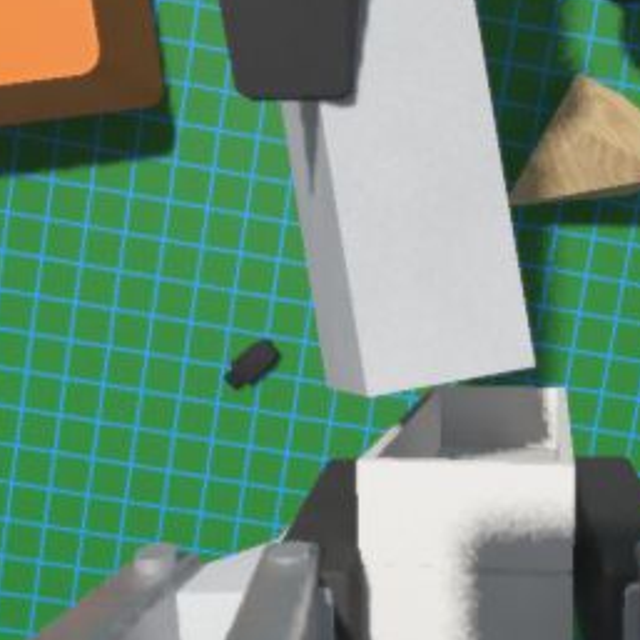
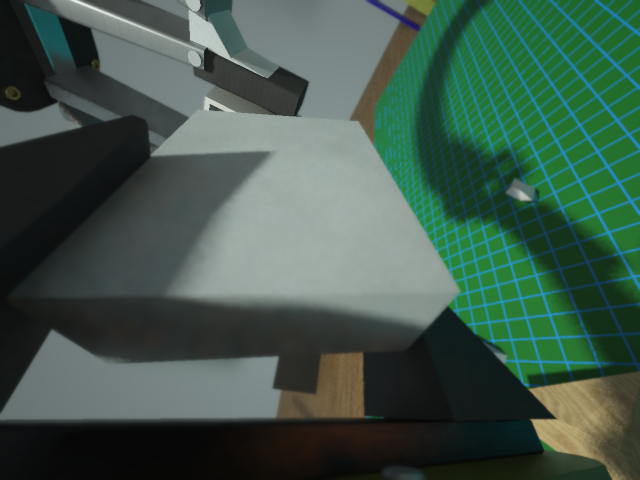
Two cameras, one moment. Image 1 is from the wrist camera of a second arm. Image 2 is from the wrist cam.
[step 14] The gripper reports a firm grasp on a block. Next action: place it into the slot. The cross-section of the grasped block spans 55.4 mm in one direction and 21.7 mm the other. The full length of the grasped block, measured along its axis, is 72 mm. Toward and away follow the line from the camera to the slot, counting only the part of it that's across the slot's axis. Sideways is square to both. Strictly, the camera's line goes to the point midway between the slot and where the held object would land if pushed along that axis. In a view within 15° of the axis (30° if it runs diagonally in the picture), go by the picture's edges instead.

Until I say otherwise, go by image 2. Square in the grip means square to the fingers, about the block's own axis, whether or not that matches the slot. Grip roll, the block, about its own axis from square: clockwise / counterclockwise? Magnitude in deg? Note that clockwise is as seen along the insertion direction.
Counterclockwise, 22.0°
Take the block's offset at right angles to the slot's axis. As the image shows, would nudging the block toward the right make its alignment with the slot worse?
Yes
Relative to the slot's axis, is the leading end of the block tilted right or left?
Left
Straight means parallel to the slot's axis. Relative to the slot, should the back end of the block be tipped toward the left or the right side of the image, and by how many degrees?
Toward the left side, 4.6 degrees
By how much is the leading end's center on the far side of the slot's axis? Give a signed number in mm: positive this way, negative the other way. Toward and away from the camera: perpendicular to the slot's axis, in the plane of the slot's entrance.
-12
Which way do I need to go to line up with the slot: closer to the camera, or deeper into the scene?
Deeper into the scene.
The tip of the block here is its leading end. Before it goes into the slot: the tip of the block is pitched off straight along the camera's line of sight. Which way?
Away from the lens
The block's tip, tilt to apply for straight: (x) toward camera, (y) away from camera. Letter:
x
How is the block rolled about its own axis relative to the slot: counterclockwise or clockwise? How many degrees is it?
Counterclockwise, 22.0°
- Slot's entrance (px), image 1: [485, 415]
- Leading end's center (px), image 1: [411, 379]
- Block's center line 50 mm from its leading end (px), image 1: [360, 68]
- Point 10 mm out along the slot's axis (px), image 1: [485, 351]
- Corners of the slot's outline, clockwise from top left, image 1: [440, 386], [556, 388], [559, 461], [375, 457]
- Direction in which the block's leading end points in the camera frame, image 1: [0.16, 0.99, -0.01]
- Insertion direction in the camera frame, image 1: [0.00, 1.00, 0.07]
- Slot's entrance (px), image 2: [274, 161]
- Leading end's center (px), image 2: [282, 146]
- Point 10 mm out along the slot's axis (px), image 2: [269, 175]
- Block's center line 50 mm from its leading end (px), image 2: [273, 236]
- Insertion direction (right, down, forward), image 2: [0.07, -0.78, 0.62]
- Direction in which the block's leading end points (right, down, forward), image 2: [-0.07, -0.70, 0.71]
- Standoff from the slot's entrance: 5 mm
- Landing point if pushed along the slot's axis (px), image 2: [284, 139]
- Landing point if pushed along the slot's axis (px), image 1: [411, 413]
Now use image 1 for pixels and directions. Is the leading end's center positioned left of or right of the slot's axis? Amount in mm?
Left, 12 mm
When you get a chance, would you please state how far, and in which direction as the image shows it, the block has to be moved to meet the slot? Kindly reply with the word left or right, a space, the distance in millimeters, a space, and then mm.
right 12 mm
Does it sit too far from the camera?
Yes.
